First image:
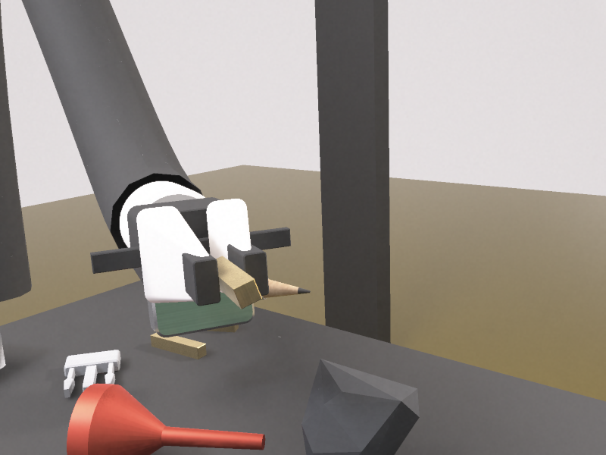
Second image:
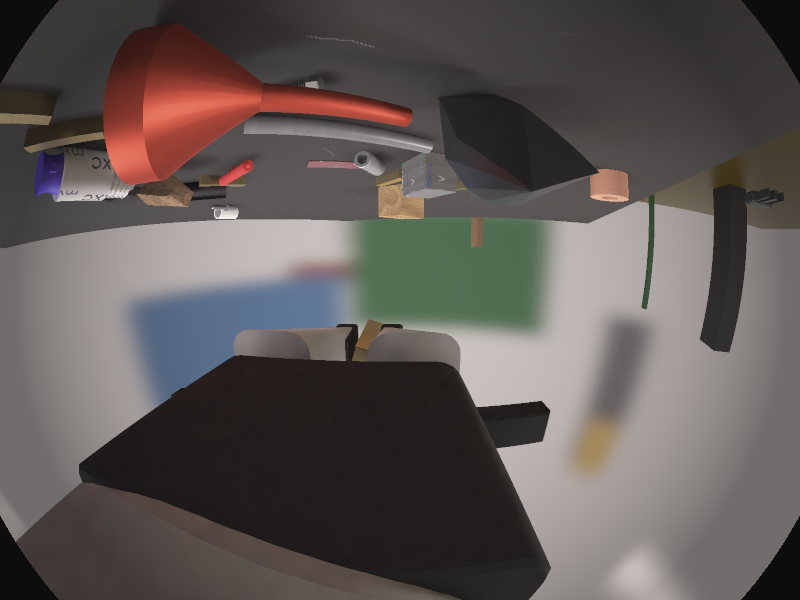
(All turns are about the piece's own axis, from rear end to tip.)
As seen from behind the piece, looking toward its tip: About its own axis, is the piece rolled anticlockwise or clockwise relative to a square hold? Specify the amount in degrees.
clockwise, 18°
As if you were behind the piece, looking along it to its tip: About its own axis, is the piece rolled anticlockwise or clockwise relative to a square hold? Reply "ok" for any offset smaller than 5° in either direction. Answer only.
clockwise
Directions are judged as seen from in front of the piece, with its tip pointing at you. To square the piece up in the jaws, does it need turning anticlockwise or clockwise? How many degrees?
clockwise, 18°
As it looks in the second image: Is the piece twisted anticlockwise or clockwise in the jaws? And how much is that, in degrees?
clockwise, 18°
